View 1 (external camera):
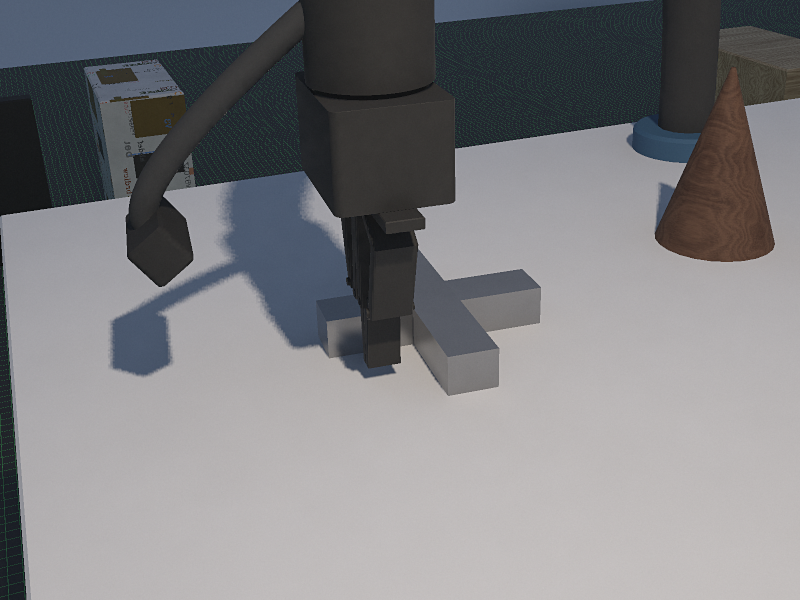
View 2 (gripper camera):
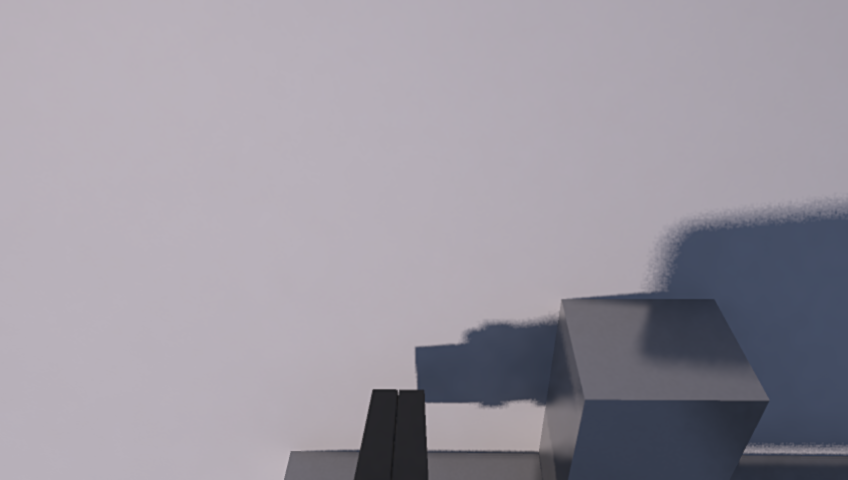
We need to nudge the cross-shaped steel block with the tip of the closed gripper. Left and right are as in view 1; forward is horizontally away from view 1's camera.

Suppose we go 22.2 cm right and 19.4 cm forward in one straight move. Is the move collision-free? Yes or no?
No
